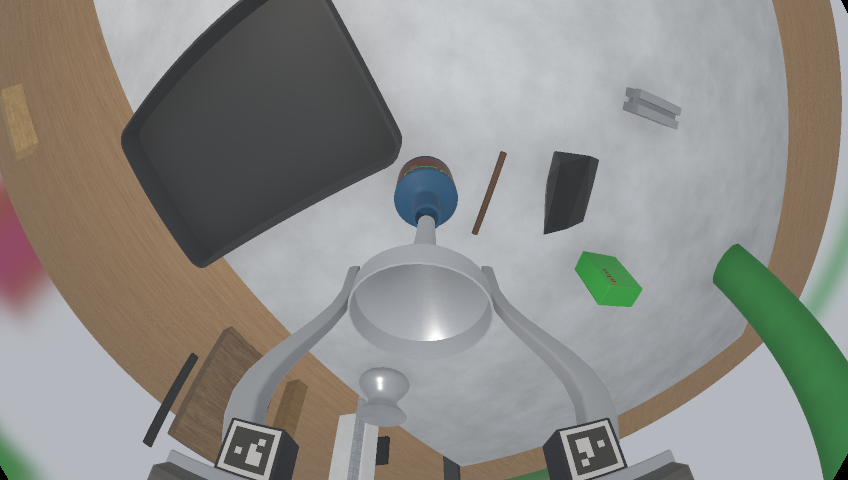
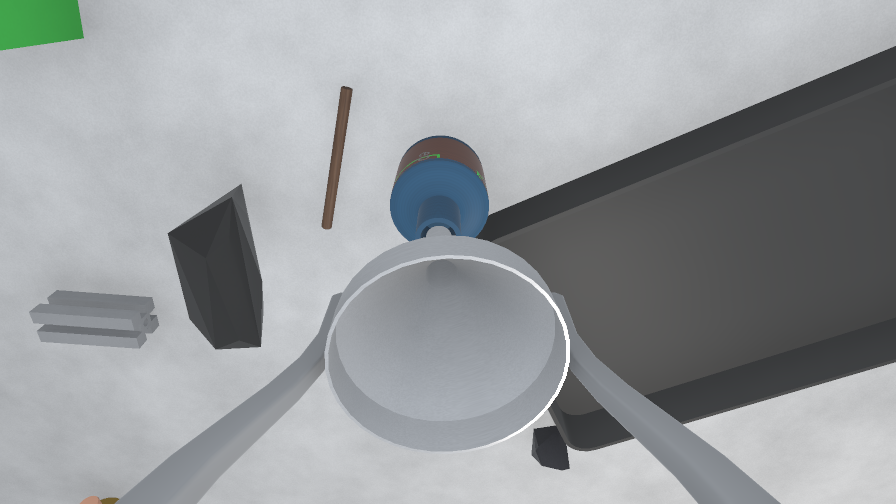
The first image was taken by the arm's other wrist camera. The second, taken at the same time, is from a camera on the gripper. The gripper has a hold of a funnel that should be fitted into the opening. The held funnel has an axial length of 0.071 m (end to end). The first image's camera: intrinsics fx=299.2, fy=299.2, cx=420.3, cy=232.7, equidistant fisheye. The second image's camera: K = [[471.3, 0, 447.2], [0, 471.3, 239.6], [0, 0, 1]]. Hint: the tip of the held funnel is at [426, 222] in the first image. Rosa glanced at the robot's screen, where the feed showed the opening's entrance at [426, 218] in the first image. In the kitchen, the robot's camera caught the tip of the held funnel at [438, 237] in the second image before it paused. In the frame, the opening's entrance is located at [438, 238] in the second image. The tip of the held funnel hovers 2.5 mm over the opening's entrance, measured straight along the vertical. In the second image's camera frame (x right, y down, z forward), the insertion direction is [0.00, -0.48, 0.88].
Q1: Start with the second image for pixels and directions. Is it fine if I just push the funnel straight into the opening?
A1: No. Tilt the funnel's rear end 3° left and 4° to the far side, pivoting on its tip. Move the funnel 1.8 mm to the far side. Then guide it straight in.
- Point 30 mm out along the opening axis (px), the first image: [427, 244]
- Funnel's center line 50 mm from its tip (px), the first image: [422, 282]
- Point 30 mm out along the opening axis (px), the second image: [436, 283]
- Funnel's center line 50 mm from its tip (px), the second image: [444, 313]
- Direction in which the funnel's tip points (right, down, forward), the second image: [-0.05, -0.41, 0.91]
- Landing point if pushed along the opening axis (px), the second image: [438, 234]
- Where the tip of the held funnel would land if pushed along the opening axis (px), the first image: [426, 220]
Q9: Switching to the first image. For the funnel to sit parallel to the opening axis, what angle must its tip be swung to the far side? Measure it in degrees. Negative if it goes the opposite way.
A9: 4
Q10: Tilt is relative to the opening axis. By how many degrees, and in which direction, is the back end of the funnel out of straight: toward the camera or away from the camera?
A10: 4°, away from the camera
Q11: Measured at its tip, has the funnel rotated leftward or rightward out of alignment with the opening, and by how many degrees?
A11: Rightward, 3°
